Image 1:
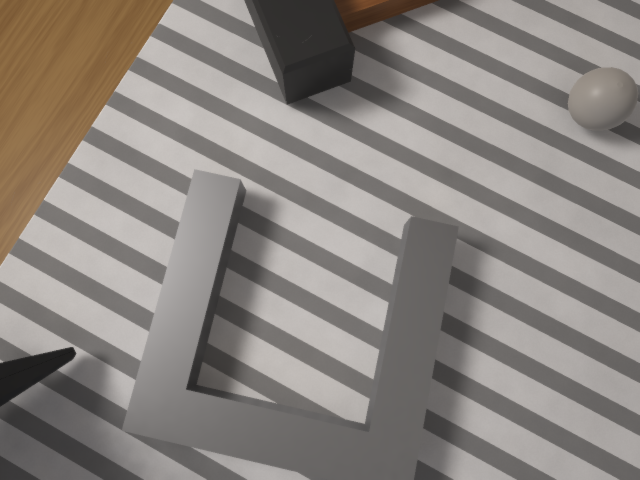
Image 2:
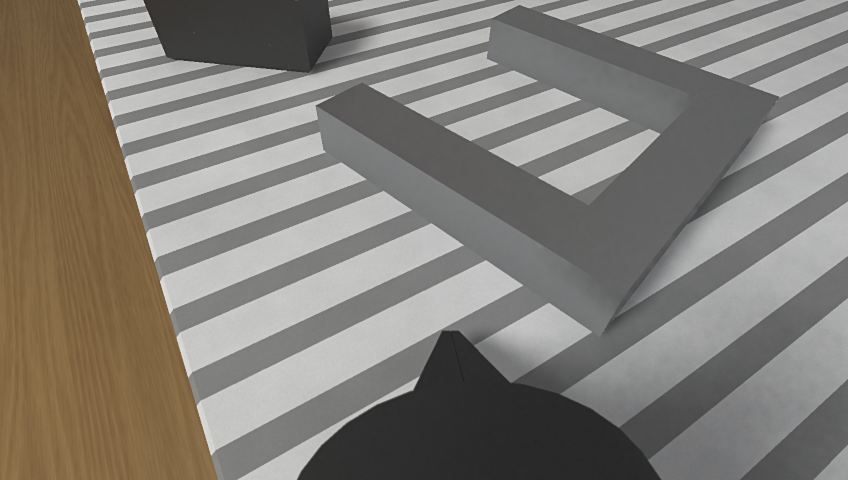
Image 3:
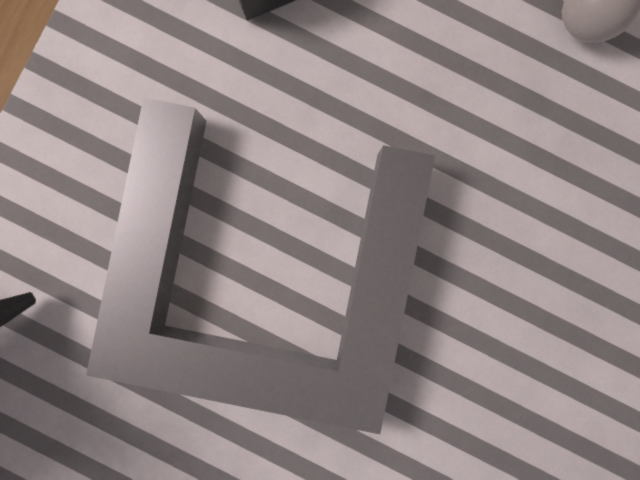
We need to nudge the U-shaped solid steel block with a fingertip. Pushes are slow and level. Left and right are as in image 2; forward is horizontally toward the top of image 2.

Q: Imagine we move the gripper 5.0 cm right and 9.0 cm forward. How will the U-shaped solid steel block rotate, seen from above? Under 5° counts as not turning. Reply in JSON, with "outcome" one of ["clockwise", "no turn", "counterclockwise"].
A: {"outcome": "no turn"}

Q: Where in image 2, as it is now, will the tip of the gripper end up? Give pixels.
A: (551, 173)
